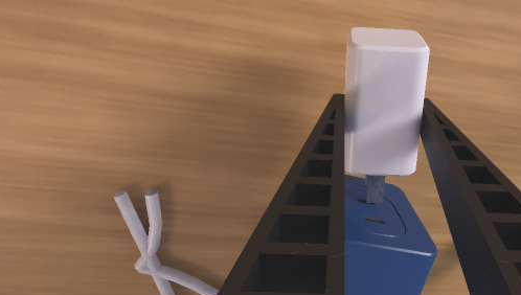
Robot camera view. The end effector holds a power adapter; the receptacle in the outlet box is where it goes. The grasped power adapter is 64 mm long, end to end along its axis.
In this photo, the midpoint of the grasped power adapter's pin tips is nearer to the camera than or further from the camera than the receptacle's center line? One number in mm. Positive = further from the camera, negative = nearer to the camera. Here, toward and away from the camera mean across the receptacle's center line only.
12
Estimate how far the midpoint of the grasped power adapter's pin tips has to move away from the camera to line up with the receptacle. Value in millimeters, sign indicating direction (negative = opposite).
-12
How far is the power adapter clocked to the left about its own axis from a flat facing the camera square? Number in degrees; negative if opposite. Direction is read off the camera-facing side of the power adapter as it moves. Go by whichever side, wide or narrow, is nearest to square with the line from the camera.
-6
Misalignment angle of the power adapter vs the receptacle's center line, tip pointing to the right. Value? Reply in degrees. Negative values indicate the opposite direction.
13
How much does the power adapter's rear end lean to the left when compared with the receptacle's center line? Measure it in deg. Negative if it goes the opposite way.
13
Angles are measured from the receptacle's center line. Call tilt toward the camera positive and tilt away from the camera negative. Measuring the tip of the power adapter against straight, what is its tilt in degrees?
-10°
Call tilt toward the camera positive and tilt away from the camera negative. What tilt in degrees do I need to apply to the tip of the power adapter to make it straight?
+10°
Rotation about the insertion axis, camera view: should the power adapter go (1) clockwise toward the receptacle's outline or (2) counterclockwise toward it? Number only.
2
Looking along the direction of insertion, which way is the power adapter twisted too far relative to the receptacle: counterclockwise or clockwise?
clockwise
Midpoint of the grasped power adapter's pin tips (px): [373, 193]
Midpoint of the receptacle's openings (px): [370, 210]
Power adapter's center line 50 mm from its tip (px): [383, 74]
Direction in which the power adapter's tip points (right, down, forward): [-0.06, 0.94, 0.33]
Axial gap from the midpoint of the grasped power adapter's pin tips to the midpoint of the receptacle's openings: 2 mm
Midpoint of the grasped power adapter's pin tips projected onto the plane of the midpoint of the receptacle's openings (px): [372, 197]
